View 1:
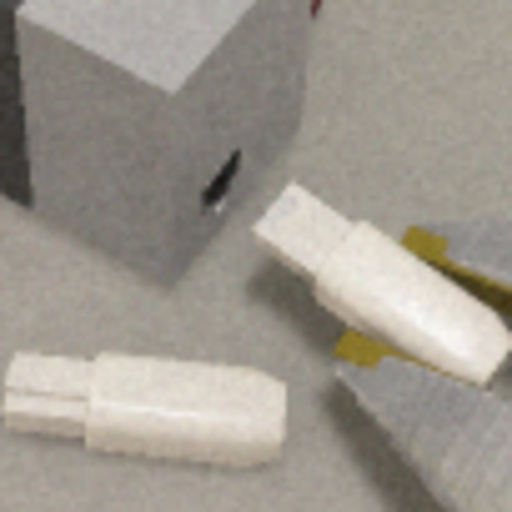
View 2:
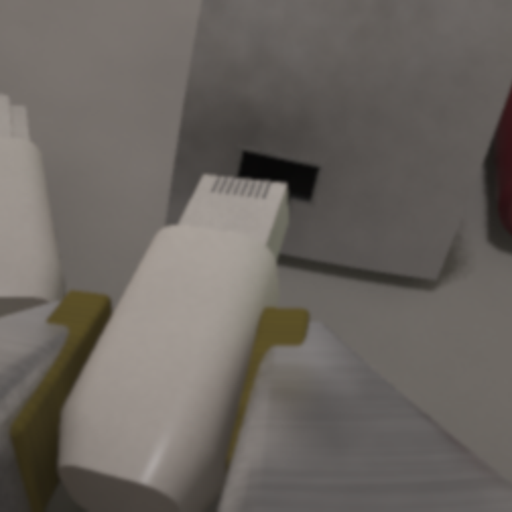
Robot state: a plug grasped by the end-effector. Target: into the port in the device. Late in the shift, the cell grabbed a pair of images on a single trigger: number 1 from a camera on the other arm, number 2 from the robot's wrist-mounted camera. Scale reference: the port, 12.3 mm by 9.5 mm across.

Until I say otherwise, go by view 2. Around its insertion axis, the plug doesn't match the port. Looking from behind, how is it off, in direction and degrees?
Counter-clockwise by 13°
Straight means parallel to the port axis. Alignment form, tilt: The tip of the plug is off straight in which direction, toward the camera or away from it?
The tip is off straight by 3° toward the camera.
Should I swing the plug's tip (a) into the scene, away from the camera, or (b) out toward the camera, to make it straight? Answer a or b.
a
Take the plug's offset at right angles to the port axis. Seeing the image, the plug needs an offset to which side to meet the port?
The right
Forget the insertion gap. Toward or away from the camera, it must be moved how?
Away from the camera
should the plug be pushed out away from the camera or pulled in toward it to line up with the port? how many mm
pushed out away from the camera, 4.9 mm
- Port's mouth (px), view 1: (221, 180)
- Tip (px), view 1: (272, 211)
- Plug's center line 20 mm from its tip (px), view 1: (360, 275)
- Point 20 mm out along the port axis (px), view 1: (313, 228)
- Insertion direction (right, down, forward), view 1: [-0.83, -0.41, 0.37]
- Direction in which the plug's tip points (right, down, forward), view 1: [-0.76, -0.51, 0.39]
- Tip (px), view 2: (246, 197)
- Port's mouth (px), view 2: (277, 176)
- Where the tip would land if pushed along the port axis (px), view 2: (257, 146)
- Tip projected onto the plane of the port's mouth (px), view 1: (210, 178)
